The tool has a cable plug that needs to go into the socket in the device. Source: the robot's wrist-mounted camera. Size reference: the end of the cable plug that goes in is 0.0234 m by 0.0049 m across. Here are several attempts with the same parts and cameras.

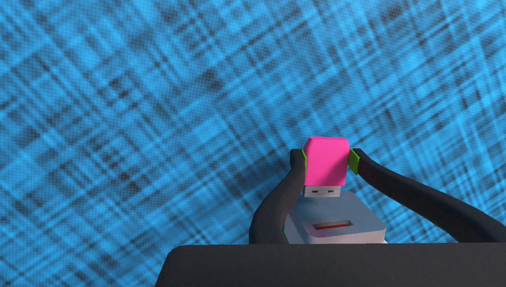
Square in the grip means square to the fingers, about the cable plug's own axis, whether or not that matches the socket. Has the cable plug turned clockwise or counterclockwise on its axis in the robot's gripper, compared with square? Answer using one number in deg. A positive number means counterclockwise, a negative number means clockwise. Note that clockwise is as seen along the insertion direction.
9

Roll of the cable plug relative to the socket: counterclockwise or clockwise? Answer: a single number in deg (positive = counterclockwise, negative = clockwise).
-1
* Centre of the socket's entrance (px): [333, 225]

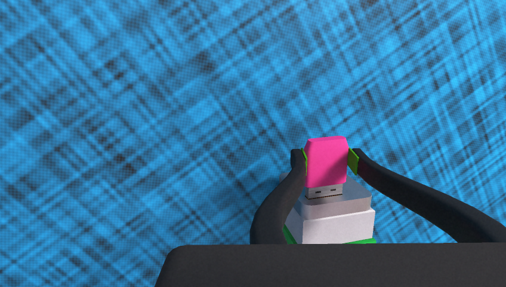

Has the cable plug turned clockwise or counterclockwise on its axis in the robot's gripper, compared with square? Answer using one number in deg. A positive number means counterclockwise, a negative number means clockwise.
15

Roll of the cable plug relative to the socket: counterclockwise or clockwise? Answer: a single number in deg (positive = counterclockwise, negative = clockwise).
0
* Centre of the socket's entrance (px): [323, 195]

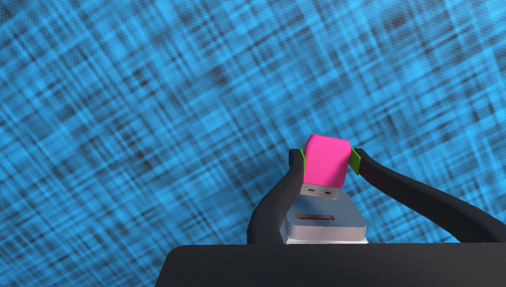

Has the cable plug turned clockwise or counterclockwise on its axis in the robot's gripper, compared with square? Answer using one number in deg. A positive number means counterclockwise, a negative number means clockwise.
3

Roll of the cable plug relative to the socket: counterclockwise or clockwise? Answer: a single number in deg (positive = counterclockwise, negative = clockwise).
2
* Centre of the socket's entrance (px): [315, 217]

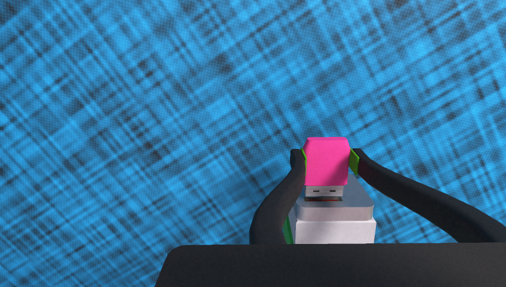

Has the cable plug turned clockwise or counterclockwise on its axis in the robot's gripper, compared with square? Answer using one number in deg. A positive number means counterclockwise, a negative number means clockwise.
0

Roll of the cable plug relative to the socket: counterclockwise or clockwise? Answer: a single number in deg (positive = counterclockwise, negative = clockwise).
0
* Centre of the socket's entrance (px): [322, 199]

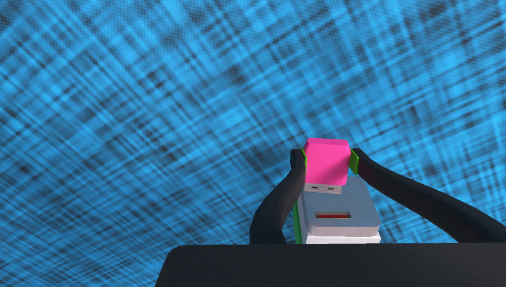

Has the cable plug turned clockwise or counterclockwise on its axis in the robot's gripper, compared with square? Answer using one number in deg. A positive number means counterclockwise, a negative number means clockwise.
-9

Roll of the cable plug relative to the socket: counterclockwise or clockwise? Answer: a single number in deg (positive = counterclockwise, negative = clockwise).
-8
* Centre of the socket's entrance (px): [332, 215]

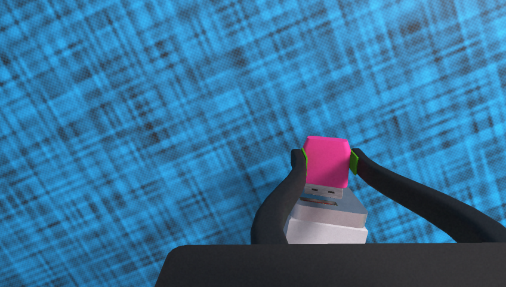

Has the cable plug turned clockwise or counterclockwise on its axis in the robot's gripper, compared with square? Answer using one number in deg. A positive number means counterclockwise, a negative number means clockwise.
-21

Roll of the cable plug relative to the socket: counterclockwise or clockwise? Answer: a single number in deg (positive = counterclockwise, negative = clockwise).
-21
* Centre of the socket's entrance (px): [318, 201]

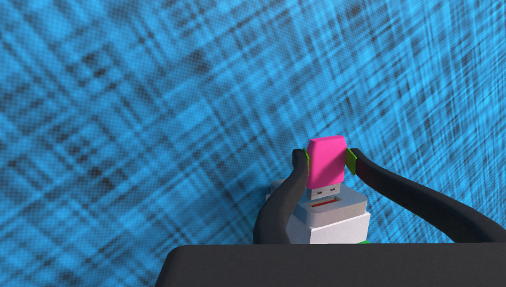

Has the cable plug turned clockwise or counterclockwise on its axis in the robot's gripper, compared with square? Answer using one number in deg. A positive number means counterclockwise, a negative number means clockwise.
29

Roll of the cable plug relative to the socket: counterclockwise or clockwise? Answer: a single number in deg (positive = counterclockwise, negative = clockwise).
0
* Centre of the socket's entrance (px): [324, 201]

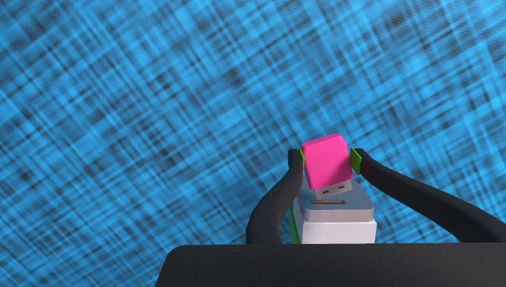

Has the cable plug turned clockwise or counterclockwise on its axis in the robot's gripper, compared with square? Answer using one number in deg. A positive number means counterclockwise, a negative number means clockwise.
4

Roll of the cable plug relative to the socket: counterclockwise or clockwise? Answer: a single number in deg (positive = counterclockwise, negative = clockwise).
3
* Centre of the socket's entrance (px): [327, 202]
